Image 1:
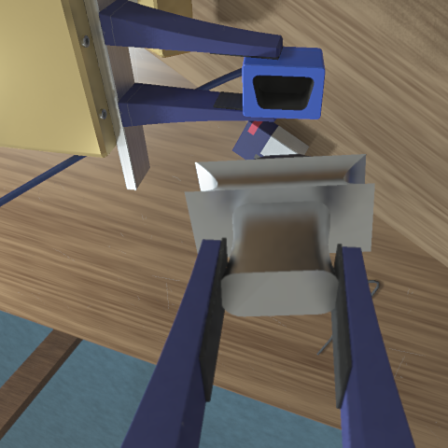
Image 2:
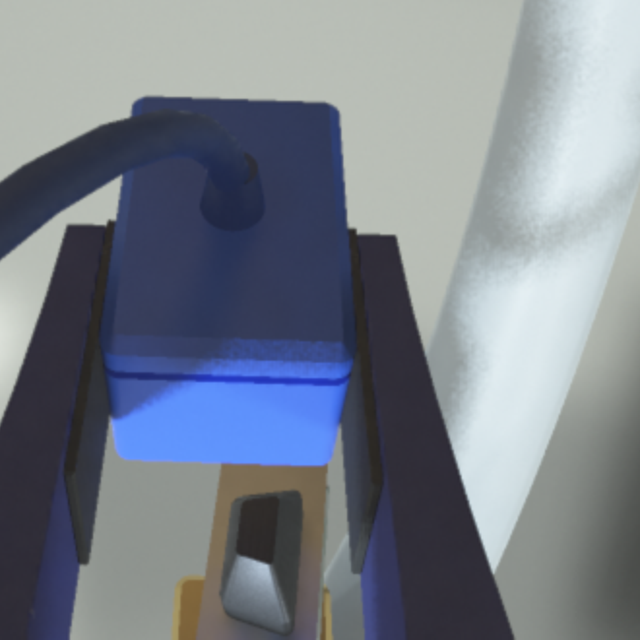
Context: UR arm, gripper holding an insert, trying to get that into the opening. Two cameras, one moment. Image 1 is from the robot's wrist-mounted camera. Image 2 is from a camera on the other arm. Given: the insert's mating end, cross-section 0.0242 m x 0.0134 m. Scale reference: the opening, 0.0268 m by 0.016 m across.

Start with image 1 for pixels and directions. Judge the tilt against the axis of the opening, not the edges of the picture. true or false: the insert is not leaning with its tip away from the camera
false

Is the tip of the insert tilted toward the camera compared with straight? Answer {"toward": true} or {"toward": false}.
{"toward": false}

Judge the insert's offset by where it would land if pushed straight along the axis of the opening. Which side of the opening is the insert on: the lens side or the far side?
the lens side

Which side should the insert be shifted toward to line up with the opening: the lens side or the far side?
the far side

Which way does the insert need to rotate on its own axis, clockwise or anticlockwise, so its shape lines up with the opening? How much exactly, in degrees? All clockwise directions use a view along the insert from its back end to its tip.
clockwise, 6 deg

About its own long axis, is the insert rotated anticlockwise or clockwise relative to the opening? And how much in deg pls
anticlockwise, 6 deg

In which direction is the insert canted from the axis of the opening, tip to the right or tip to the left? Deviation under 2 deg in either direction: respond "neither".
neither

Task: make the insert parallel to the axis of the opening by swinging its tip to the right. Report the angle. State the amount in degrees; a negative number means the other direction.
0

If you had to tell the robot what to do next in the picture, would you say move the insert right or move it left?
I'd say move it left.

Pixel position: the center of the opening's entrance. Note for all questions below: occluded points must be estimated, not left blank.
[282, 93]

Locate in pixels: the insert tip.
[283, 163]

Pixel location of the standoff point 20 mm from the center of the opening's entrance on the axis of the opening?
[282, 115]

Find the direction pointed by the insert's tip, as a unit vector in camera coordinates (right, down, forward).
[0.02, -0.57, 0.82]

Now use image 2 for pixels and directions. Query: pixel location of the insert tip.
[257, 528]

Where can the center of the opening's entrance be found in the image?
[228, 328]

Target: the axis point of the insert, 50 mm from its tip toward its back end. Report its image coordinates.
[273, 622]

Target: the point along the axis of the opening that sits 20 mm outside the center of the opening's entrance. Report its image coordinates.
[225, 406]

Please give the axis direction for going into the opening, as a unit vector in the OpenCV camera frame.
[0.03, -0.67, -0.74]

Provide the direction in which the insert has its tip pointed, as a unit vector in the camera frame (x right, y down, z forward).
[-0.08, -0.68, -0.73]

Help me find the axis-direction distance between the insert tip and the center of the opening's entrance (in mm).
65 mm

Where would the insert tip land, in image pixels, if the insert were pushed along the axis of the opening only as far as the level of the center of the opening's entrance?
[278, 327]

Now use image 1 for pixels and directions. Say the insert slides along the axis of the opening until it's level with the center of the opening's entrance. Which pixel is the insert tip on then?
[284, 79]
